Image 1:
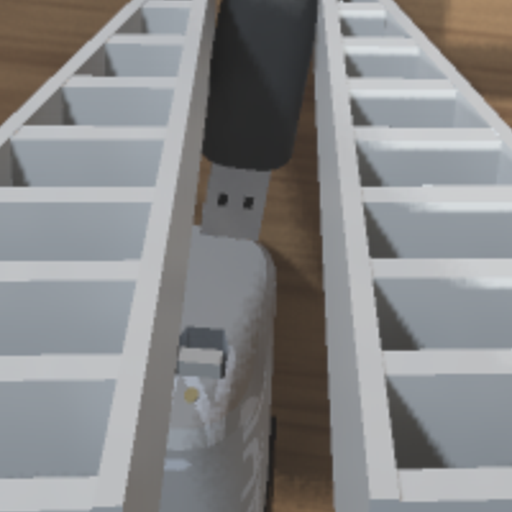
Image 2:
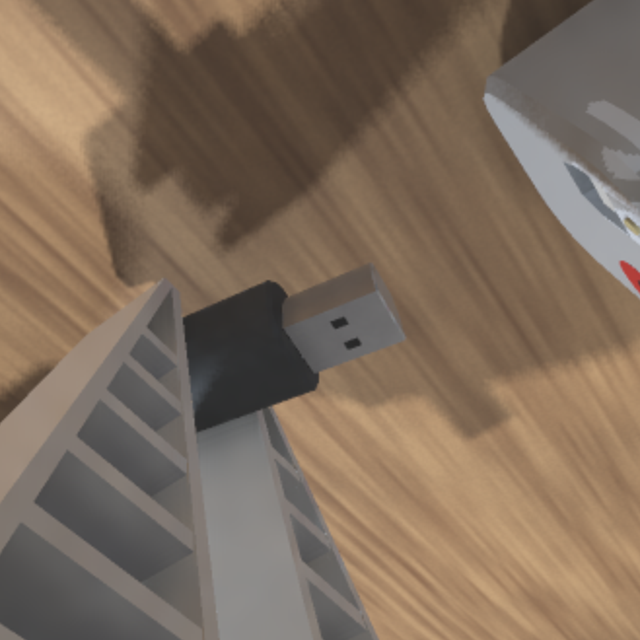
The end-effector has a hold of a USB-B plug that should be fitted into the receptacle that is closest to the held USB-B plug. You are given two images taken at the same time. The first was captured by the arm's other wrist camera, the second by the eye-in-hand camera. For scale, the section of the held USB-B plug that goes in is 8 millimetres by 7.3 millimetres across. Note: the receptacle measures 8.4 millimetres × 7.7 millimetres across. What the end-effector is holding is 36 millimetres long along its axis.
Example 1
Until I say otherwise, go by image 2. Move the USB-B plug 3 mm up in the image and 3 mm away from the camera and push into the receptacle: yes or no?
No. That move goes the wrong way. Tilt the USB-B plug's back end 11 degrees down in the image, pivoting on its tip. Twist it 6 degrees clockwise, as seen from its back end. Move the USB-B plug 3 mm down in the image and 3 mm away from the camera. Then slide it straight in.
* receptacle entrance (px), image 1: (200, 351)
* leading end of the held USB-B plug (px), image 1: (229, 220)
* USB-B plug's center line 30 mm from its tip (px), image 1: (266, 21)
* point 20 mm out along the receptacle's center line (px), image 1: (202, 243)
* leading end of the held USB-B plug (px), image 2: (387, 296)
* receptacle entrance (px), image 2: (593, 194)
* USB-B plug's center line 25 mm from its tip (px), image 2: (206, 367)
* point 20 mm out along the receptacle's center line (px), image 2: (435, 294)
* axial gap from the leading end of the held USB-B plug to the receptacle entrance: 24 mm
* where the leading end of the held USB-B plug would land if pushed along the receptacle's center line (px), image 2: (580, 171)
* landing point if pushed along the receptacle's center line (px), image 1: (226, 354)
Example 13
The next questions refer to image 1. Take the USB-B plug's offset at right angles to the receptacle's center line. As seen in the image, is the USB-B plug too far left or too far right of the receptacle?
Too far right
